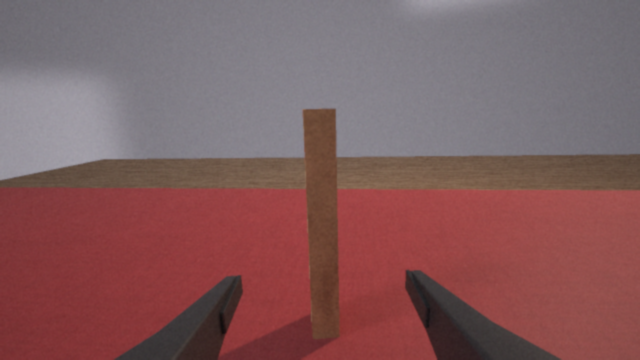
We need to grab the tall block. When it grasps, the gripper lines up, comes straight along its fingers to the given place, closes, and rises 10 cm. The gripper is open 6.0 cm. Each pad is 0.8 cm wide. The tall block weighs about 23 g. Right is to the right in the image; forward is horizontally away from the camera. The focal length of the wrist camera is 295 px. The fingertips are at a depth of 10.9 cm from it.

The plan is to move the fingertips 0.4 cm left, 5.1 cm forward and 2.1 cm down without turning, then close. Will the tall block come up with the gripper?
Yes

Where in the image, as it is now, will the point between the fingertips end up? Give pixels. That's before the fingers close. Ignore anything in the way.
(316, 263)
